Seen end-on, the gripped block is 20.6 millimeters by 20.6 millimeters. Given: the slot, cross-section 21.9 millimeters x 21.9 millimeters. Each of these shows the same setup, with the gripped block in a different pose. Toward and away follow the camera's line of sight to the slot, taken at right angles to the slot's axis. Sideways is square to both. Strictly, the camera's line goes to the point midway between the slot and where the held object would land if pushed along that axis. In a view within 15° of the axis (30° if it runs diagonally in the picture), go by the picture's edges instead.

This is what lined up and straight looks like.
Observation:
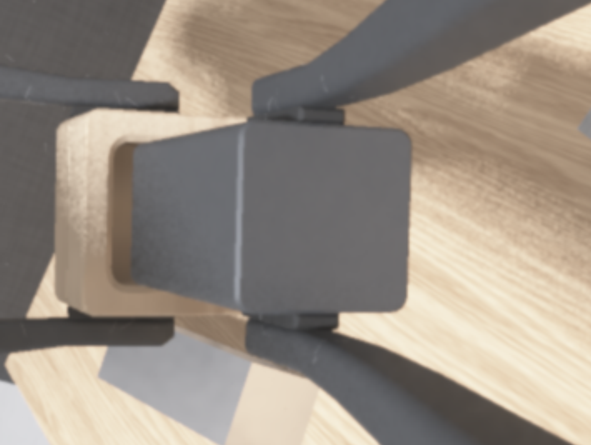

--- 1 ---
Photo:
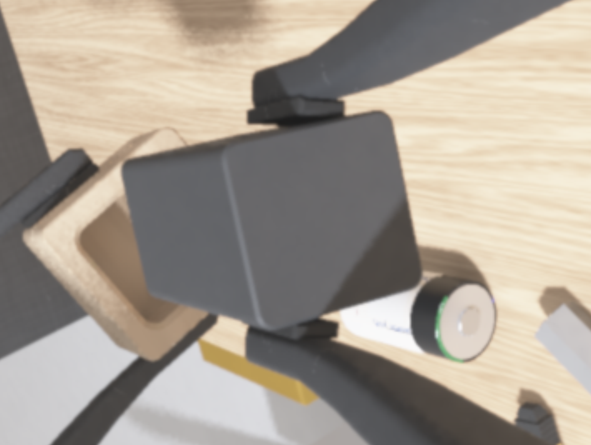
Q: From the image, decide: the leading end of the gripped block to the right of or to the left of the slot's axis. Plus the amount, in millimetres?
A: Left, 3.6 mm
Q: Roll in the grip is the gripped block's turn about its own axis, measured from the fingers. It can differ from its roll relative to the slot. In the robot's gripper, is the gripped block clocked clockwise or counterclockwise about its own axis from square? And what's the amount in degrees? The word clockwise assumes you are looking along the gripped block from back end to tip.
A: Counterclockwise, 14.6°
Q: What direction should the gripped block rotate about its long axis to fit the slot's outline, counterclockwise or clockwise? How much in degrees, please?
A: Counterclockwise, 27.4°
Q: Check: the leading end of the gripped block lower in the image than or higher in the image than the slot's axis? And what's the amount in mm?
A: Higher, 4.4 mm
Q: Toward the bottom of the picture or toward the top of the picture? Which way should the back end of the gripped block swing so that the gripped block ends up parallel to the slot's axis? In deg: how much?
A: Up, 1.4°

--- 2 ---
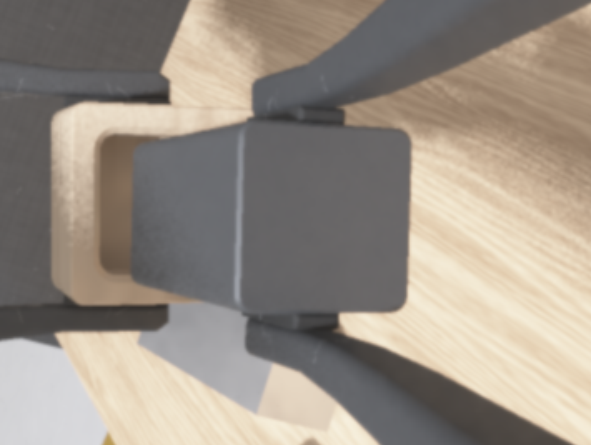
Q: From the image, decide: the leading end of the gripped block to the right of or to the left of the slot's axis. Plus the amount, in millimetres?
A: Right, 1.7 mm
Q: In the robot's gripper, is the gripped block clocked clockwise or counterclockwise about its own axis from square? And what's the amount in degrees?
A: 0.0°
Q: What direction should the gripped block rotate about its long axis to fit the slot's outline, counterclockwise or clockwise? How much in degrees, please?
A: Counterclockwise, 1.4°
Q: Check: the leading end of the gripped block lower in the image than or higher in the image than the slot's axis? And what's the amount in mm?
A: Lower, 1.2 mm
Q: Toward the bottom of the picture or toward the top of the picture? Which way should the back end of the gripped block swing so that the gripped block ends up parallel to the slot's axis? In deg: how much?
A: Down, 1.8°

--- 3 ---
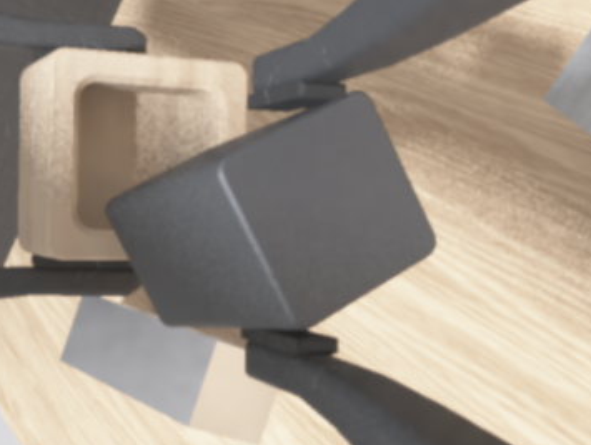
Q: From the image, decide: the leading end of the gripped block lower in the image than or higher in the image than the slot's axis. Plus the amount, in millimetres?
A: Lower, 11.7 mm
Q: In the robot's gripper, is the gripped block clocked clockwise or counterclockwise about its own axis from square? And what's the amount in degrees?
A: Counterclockwise, 28.0°
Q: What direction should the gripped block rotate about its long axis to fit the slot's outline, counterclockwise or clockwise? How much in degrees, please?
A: Clockwise, 28.0°
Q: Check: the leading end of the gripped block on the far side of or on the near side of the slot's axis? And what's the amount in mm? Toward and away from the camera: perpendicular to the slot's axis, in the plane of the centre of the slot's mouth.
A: Far side, 3.7 mm
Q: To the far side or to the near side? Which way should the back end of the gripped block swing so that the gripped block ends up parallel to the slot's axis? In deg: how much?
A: Near side, 0.6°

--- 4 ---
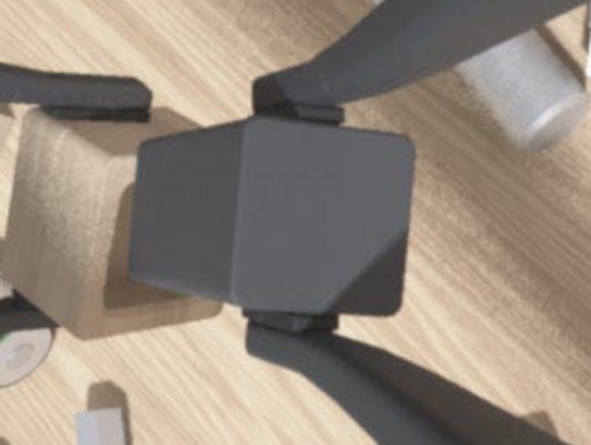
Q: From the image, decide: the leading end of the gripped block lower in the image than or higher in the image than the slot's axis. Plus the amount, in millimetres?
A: Higher, 6.1 mm
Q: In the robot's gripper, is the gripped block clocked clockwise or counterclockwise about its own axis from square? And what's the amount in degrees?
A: Clockwise, 3.8°
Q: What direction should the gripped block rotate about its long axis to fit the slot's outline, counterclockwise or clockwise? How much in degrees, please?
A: Counterclockwise, 4.5°
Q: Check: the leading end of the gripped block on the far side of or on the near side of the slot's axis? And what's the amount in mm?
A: Near side, 10.4 mm
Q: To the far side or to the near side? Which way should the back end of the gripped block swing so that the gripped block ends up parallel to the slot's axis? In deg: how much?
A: Far side, 31.8°

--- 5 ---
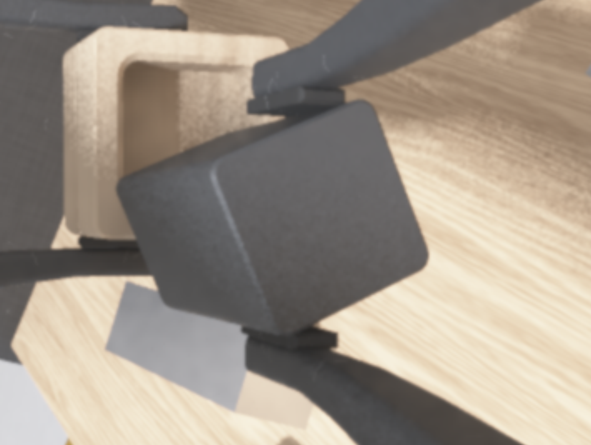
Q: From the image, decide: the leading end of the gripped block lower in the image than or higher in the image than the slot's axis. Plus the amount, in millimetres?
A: Lower, 12.5 mm
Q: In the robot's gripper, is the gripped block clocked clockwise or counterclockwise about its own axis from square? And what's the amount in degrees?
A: Counterclockwise, 24.5°
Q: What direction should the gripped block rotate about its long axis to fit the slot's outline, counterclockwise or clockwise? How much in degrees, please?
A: Clockwise, 23.0°
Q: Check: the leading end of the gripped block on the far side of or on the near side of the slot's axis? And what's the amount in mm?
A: Near side, 1.6 mm
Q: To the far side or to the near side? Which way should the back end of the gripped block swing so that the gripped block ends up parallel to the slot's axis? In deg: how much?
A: Far side, 0.6°

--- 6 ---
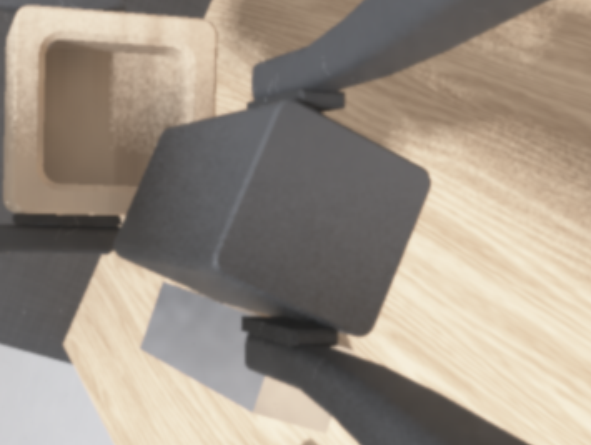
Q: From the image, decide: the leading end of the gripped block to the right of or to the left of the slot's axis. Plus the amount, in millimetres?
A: Right, 10.4 mm
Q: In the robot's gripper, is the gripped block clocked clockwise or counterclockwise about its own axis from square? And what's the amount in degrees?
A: Clockwise, 22.7°
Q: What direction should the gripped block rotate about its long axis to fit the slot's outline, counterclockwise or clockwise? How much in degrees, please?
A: Counterclockwise, 22.7°
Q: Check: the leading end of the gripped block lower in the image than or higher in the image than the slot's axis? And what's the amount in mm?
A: Lower, 15.6 mm
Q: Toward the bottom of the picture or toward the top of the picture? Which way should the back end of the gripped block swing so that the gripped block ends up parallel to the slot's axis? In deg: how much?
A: Up, 0.3°

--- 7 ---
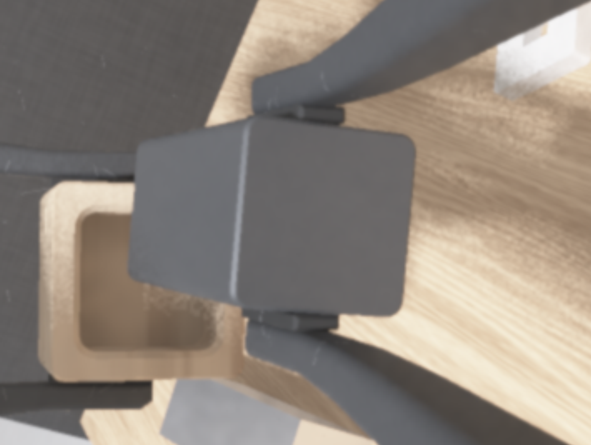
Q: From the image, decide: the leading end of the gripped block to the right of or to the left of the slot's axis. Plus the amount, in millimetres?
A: Right, 4.7 mm
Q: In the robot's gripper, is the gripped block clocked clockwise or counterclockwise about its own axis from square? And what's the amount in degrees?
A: Clockwise, 3.7°
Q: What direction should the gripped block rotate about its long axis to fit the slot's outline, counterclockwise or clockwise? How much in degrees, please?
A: Counterclockwise, 3.7°
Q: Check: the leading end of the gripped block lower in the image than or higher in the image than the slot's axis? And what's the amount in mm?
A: Higher, 9.9 mm
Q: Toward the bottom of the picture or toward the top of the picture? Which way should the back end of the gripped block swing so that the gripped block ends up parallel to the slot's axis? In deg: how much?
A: Up, 2.8°
